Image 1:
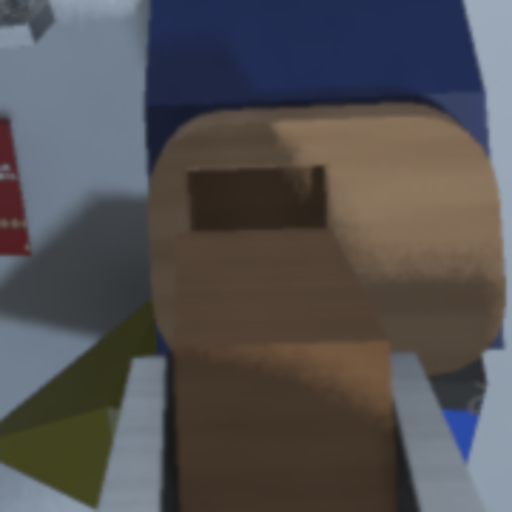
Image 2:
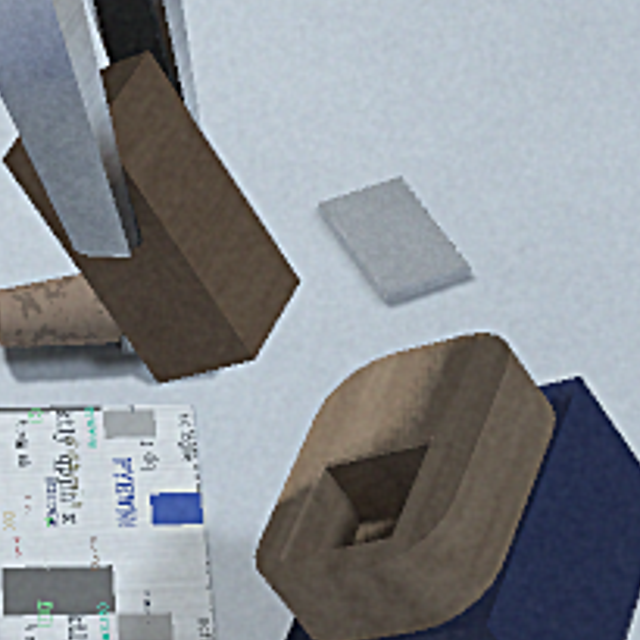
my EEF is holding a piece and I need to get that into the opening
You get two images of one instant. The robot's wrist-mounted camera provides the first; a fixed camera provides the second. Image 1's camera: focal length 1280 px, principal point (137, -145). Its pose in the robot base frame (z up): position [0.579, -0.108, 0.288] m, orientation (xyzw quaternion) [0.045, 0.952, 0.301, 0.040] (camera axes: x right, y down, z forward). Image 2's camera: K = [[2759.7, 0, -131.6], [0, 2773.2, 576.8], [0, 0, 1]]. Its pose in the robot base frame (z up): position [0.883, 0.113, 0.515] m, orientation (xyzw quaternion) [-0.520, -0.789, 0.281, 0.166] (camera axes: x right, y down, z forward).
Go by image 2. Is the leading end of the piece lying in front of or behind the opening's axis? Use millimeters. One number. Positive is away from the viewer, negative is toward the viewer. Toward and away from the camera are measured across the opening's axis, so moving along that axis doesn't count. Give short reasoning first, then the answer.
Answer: Image 2: tip at (229, 332), opening at (355, 499)
Image 1: tip at (257, 309), opening at (259, 238)
Let g be the gap along the axis, d the offset away from image 2's camera, and s the offset to the right in image 2
s ≈ 0.2 mm
In image 2 it looks 33.4 mm out along the axis: 0.85 g + 0.52 d = 33.4
In image 1 it looks 8.7 mm out along the axis: 0.22 g - 0.73 d + 0.65 s = 8.7
Solving: g = 39.2 mm, d = 0.1 mm
So: 0.1

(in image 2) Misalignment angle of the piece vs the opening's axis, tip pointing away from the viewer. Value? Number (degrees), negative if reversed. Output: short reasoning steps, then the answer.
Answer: Tip at (229, 332)
30 mm back along its center line: (131, 188)
If it were straight, that would be at (125, 196)
The difference has a component of 3.8 px away from the viewer
At about 2.56 px/mm, that's 3.8 / 2.56 = 1.5 mm
Its rear end leans asin(1.5 / 30) = 3° that way, so its tip points toward the viewer
So: -3

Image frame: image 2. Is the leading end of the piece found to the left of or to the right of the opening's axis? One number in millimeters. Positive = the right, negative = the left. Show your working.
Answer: Tip at (229, 332), opening at (355, 499)
Gap along the axis ≈ 39.0 mm
Pushed straight in, it lands at (355, 498)
Its miss has a component of 0.9 px to the right
Scale that way ≈ 6.05 px/mm
Offset = 0.9 / 6.05 = 0.1 mm
So: 0.1

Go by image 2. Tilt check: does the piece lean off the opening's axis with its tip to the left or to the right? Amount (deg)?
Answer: left, 3°
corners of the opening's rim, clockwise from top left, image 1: (186, 171), (324, 165), (333, 307), (194, 310)
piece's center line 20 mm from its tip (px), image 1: (267, 360)
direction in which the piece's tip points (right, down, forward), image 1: [0.04, 0.07, 1.00]
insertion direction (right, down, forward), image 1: [0.11, 0.07, 0.99]
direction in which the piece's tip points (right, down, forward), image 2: [0.57, 0.72, 0.40]
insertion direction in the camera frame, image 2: [0.60, 0.67, 0.44]
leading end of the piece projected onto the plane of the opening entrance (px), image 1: (261, 238)
